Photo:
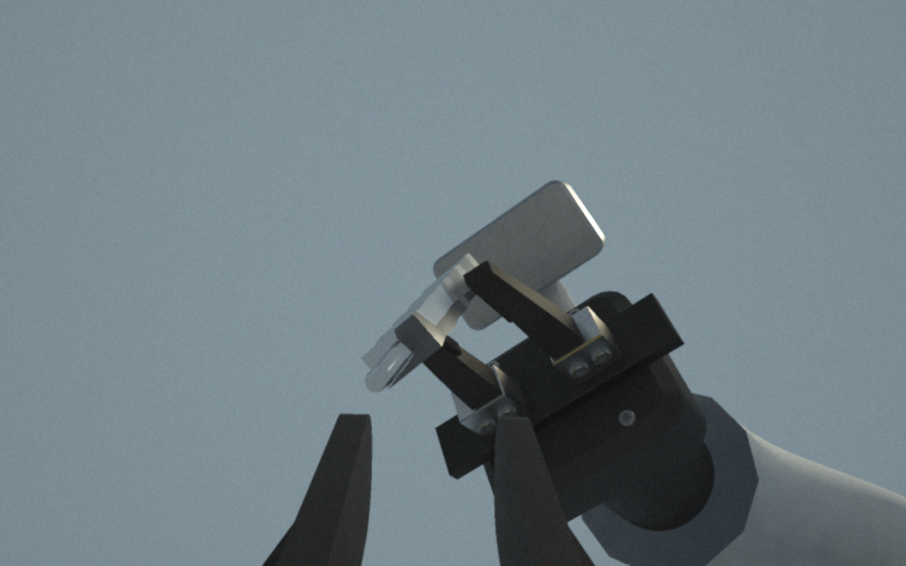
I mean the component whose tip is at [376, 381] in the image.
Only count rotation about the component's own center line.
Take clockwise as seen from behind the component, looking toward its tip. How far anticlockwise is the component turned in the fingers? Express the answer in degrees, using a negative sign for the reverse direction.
-6

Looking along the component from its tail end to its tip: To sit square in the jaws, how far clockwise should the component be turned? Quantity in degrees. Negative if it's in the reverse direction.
-6

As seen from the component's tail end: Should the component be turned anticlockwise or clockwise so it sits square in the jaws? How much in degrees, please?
6 deg anticlockwise
